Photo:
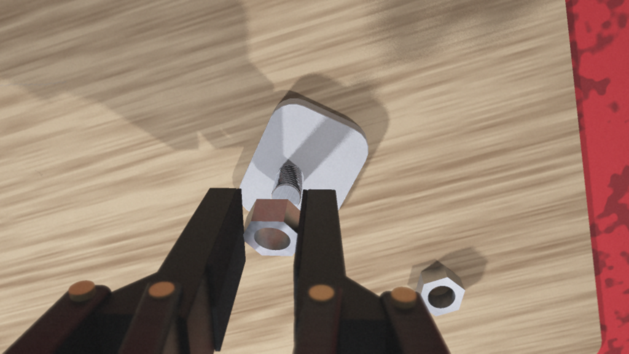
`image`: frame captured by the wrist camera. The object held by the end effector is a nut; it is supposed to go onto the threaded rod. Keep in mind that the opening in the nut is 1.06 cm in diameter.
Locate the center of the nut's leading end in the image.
x=277, y=216
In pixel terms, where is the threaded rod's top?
x=286, y=198
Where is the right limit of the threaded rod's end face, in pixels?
x=300, y=200
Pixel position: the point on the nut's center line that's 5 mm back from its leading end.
x=274, y=229
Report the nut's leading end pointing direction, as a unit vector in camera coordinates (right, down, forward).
[0.12, -0.72, 0.68]
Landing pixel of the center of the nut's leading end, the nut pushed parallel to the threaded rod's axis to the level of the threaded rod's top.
x=281, y=193
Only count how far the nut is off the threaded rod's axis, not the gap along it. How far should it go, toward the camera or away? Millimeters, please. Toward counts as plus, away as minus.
-1 mm
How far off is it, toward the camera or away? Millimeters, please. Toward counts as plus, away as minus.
+1 mm
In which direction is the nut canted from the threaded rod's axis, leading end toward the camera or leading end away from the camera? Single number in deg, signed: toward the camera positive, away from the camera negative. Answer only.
24
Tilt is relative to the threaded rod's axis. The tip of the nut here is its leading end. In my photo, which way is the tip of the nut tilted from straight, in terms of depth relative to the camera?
Toward the camera
